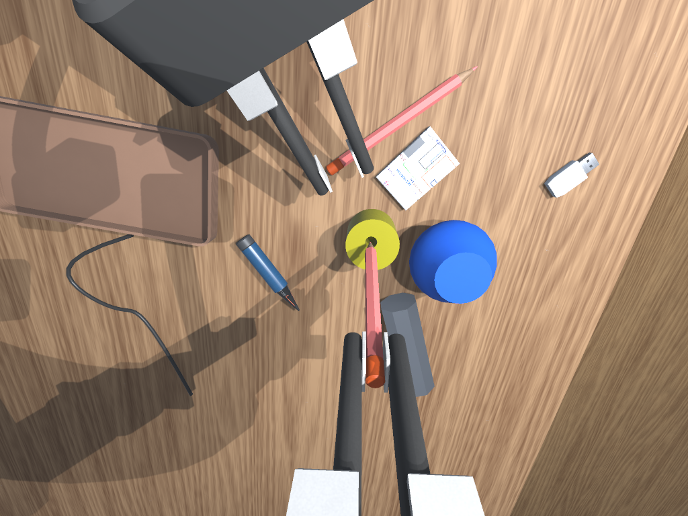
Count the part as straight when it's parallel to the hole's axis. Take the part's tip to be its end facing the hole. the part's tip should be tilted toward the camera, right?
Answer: no

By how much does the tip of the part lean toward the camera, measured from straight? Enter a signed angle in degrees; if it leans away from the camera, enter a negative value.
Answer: 10°

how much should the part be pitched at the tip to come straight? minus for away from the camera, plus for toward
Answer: -10°
